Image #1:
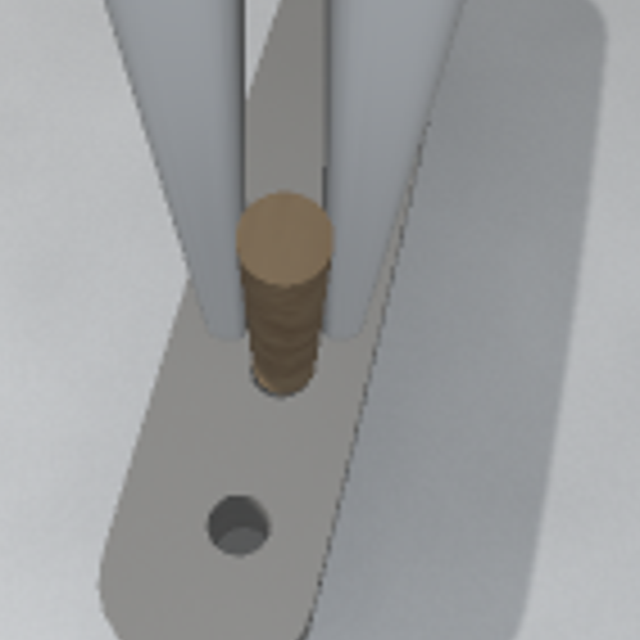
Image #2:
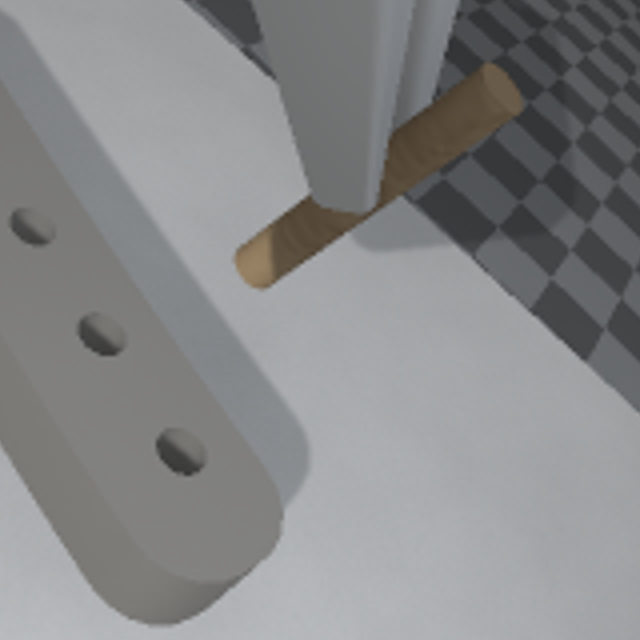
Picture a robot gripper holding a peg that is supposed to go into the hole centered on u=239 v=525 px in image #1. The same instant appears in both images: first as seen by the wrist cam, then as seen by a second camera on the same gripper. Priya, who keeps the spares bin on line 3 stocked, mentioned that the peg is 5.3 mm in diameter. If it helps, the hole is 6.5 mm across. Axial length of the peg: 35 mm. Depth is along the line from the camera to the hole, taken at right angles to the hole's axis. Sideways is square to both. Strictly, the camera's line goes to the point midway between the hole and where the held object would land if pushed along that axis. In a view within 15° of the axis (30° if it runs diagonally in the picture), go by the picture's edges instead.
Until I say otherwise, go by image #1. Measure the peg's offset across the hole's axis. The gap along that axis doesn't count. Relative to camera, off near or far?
Far

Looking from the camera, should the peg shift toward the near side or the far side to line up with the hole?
Near side

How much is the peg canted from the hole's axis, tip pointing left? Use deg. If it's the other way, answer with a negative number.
-1

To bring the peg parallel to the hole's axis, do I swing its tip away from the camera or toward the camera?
toward

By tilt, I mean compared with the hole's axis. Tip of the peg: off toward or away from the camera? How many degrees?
Away, 13°

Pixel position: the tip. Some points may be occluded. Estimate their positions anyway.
(284, 363)

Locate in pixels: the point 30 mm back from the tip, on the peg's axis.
(284, 262)

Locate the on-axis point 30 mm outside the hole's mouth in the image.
(224, 419)

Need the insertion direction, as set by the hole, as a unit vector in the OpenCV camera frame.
[0.00, 0.38, 0.92]

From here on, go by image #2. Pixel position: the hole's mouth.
(181, 451)

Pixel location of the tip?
(254, 267)

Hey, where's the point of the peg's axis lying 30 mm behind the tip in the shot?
(463, 116)

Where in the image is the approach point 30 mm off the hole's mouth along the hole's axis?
(307, 301)

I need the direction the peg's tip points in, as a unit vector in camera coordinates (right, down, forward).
[-0.68, 0.46, 0.57]

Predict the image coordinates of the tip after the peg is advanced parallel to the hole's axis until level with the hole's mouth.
(161, 390)

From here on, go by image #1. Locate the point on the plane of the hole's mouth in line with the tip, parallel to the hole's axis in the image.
(284, 459)
